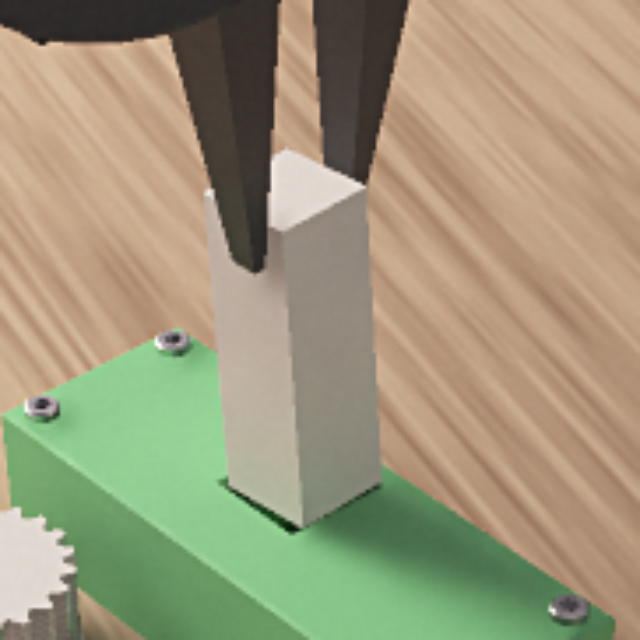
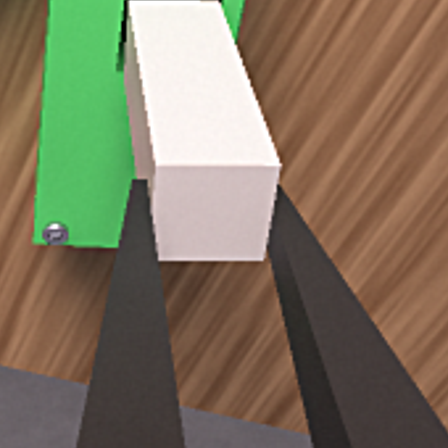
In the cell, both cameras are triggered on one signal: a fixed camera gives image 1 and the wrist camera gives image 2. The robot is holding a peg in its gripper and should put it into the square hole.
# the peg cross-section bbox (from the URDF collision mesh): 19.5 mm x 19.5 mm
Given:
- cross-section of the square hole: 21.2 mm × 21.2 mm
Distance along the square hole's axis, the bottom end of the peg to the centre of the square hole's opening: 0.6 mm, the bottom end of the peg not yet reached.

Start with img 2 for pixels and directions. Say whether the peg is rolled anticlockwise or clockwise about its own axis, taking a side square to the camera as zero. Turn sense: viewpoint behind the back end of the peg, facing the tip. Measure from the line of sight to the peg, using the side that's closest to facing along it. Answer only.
Clockwise
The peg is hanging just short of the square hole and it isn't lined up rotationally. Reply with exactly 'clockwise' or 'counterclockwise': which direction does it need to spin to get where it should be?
clockwise
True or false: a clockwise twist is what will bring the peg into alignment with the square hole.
True
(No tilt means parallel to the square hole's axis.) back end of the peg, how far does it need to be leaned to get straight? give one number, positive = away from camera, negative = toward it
+2°
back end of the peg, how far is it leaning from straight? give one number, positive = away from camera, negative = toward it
-2°
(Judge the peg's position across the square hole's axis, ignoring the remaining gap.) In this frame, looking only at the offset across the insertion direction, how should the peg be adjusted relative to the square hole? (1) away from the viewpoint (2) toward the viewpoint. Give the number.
2
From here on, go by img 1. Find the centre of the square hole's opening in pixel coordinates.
(298, 484)
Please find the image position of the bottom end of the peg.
(305, 483)
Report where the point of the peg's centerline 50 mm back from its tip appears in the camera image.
(288, 245)
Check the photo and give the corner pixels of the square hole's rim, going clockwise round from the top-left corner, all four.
(215, 481), (305, 434), (382, 486), (291, 535)
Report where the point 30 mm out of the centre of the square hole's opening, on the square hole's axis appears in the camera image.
(293, 347)
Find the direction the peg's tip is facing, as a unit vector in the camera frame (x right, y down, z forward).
[0.07, 0.79, 0.61]
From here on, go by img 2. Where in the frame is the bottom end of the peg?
(170, 40)
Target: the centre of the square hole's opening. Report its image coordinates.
(168, 34)
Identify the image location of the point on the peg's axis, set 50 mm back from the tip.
(202, 174)
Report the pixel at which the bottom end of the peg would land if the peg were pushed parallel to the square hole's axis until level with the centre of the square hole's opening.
(169, 39)
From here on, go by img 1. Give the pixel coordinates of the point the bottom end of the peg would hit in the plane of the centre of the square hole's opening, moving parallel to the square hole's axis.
(305, 486)
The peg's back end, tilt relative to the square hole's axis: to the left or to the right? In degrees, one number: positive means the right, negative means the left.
-2
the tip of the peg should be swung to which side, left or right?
left
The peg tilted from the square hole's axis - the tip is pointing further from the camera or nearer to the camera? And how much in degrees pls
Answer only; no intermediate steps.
Nearer, 2 degrees
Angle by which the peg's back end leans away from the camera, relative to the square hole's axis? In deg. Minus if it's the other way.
2
